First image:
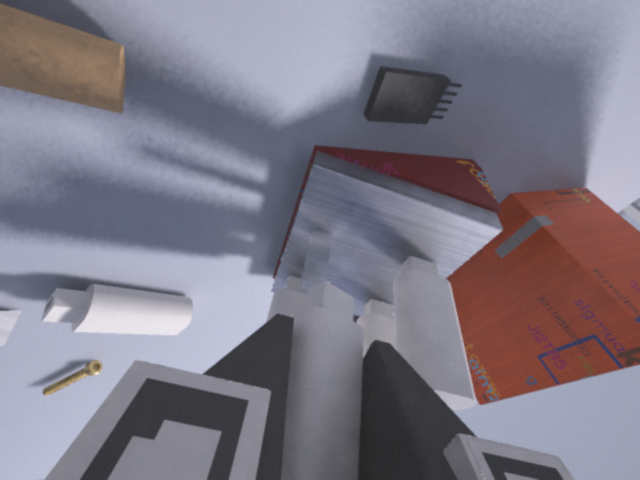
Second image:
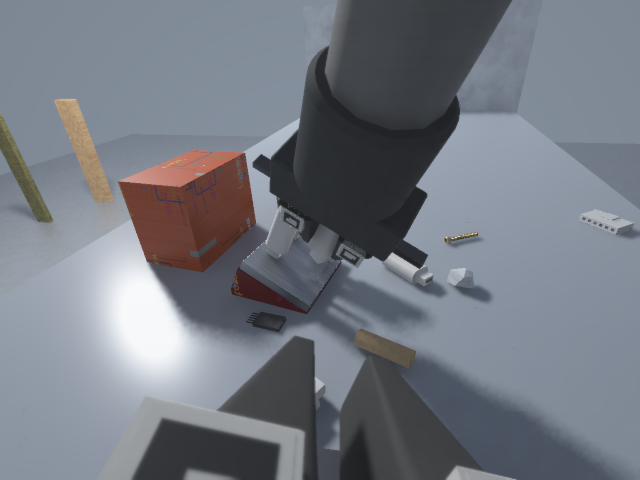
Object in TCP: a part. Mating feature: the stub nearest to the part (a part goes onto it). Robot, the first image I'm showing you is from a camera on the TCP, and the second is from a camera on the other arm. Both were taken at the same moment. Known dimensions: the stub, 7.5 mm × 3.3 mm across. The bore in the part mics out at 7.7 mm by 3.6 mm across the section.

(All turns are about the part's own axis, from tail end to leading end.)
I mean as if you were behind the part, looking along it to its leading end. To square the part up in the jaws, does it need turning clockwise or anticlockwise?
Anticlockwise
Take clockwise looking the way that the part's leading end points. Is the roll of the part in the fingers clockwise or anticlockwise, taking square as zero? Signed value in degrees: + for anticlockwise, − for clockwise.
-26.1
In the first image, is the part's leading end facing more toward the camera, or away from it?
Away
